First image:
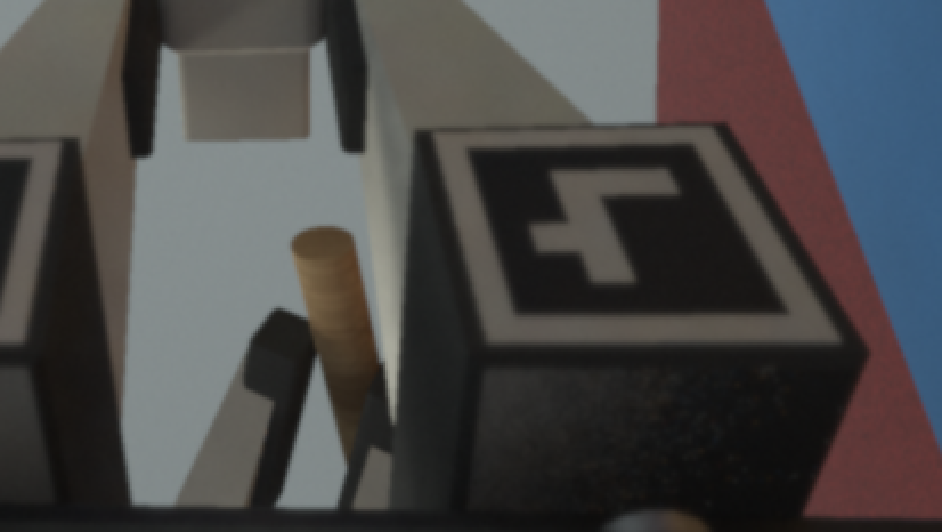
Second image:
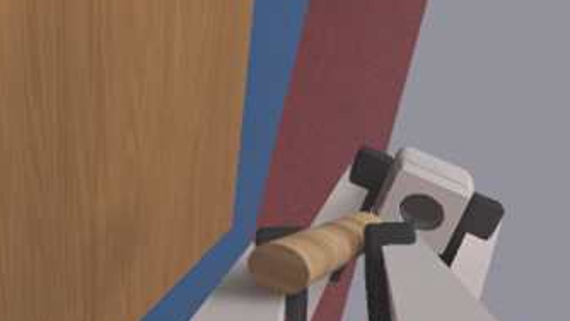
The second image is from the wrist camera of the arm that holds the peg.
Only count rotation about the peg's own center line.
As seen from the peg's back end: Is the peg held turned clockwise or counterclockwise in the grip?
clockwise

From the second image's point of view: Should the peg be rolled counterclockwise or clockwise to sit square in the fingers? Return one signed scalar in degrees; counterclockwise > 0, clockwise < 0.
20

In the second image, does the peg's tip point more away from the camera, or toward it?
away
